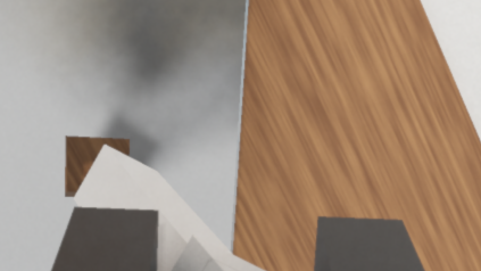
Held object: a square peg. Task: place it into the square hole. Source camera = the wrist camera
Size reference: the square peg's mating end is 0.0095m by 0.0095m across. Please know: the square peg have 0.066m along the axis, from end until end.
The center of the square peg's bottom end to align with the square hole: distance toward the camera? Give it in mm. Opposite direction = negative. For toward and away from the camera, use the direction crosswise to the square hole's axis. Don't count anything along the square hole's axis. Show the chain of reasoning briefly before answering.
Leading end at [115, 184], square hole at [96, 168]
Gap along the axis ≈ 9.6 mm
Pushed straight in, it lands at [120, 166]
Its miss has a component of 7.8 px toward the camera
Scale that way ≈ 5.97 px/mm
Offset = 7.8 / 5.97 = 1.3 mm
Answer: -1.3

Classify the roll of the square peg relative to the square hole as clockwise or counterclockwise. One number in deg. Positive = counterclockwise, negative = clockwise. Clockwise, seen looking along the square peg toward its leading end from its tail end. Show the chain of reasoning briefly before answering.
Across its leading end, its midline runs from [100, 211] to [131, 157]
Matched to the square hole, that would run from [114, 214] to [116, 154]
So it's rolled about 29° clockwise
Answer: -29

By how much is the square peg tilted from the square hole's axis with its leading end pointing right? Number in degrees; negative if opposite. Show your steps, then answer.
Leading end at [115, 184]
30 mm back along its center line: [170, 256]
If it were straight, that would be at [97, 256]
The difference has a component of 70.6 px right
At about 7.83 px/mm, that's 70.6 / 7.83 = 9.0 mm
Its tail end leans asin(9.0 / 30) = 17° that way, so its leading end points left
Answer: -17
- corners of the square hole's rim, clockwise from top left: [65, 135], [129, 138], [127, 199], [64, 196]
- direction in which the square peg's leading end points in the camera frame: [-0.31, -0.32, 0.90]
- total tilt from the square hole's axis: 18°
